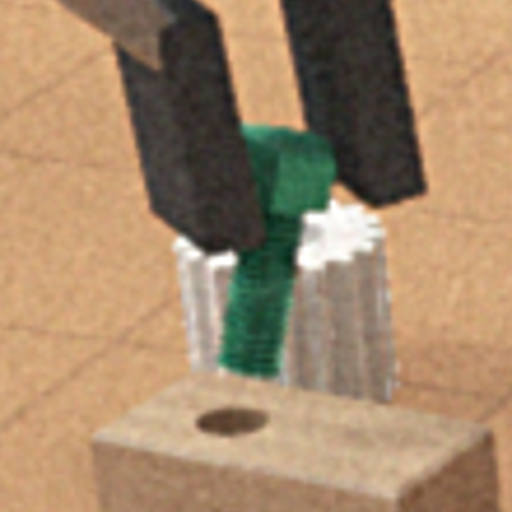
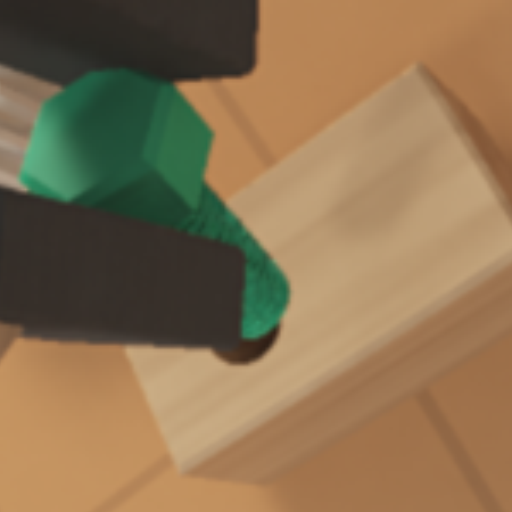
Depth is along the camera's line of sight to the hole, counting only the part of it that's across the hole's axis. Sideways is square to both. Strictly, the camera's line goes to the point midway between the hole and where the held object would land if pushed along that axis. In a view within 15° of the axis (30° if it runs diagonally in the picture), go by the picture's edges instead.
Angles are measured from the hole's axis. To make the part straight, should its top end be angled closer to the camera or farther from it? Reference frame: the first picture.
It should be angled closer to the camera.
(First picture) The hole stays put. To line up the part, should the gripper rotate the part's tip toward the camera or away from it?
Rotate the tip 5° away from the camera.
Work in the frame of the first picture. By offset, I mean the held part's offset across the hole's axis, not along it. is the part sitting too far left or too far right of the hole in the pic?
too far right
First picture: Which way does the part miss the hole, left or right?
right
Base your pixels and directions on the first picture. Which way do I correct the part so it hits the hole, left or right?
left
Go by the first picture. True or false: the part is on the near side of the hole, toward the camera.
True
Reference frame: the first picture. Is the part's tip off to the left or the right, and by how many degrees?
The left, 15°
